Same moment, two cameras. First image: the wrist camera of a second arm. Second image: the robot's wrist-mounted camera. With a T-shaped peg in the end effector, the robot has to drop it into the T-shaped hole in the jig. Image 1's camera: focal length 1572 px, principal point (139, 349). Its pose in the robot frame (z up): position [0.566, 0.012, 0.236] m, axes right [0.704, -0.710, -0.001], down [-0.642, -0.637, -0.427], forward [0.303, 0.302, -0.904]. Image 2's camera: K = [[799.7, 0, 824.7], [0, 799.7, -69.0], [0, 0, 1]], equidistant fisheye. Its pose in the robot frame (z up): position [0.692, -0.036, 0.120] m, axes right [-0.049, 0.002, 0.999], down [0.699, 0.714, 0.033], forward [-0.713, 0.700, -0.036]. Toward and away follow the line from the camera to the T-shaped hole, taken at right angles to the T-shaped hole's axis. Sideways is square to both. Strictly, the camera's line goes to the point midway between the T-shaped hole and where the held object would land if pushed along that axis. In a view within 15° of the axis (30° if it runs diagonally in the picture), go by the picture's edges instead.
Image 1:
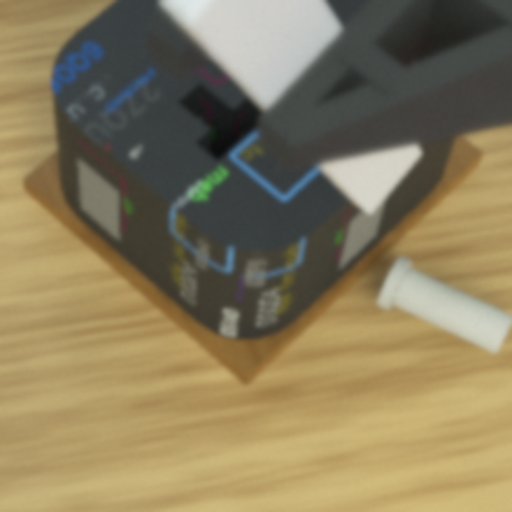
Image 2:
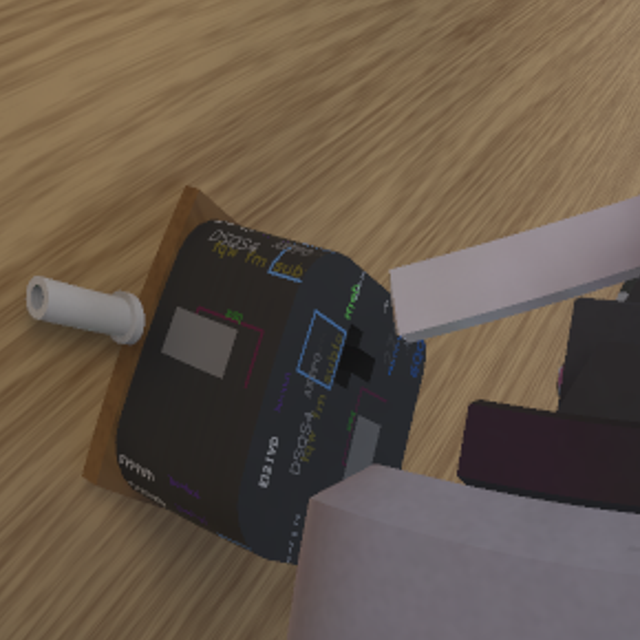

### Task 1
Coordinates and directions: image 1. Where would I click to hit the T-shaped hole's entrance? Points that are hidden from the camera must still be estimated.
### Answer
(216, 115)
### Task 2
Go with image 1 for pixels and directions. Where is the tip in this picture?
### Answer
(366, 161)
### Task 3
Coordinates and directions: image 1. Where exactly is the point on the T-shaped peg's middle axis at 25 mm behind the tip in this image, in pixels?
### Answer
(330, 116)
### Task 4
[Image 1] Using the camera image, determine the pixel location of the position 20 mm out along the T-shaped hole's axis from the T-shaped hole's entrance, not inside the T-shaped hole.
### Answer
(222, 35)
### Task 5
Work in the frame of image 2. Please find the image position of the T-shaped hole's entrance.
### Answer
(357, 362)
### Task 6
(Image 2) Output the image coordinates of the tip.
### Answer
(405, 315)
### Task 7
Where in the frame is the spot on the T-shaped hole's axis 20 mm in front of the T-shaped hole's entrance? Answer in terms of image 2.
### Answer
(450, 386)
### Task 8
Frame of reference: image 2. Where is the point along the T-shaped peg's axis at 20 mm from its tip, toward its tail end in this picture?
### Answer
(528, 281)
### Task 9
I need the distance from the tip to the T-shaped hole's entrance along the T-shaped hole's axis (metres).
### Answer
0.0248
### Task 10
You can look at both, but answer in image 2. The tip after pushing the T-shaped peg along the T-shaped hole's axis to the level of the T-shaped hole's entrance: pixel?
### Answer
(278, 281)
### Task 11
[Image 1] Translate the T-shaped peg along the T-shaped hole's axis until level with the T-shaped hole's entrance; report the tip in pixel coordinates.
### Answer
(344, 252)
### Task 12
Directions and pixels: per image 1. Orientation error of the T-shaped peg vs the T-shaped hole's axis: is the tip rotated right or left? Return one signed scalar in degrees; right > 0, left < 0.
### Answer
14
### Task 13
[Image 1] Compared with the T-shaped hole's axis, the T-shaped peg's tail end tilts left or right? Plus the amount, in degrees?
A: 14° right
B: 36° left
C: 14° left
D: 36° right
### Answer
C
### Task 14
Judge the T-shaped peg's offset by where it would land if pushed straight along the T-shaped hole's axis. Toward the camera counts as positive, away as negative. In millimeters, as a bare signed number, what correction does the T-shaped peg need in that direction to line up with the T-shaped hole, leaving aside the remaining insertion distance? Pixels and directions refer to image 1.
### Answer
-20.5
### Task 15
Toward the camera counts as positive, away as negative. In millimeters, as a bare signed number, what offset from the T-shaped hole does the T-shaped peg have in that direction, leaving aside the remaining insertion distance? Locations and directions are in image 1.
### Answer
20.5
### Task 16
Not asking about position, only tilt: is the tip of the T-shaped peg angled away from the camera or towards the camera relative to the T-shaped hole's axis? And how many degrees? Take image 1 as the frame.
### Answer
22° away
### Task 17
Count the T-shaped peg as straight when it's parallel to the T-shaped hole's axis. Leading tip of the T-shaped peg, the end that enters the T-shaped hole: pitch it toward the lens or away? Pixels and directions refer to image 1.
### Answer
Toward the lens
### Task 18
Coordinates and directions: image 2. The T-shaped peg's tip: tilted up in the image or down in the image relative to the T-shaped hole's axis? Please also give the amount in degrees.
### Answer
26° down
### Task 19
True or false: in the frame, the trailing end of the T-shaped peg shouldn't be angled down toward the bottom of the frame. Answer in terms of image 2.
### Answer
False
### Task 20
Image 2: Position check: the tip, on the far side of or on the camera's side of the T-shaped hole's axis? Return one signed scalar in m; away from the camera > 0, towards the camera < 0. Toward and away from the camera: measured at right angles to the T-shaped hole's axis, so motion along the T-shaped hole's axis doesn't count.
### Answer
-0.0284
